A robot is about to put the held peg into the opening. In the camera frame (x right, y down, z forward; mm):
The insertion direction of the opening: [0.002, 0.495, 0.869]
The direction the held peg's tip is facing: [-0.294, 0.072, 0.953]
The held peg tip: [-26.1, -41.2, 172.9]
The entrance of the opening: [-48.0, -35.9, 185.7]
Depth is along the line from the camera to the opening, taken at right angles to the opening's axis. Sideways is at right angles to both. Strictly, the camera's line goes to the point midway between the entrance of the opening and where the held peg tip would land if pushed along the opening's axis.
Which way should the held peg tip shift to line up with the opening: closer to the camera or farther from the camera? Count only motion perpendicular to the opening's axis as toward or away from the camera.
Farther

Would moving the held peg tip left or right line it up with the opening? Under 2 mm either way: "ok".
Left

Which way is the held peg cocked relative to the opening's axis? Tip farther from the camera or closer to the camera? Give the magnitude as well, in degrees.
29° farther

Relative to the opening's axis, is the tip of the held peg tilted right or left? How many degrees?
9° left
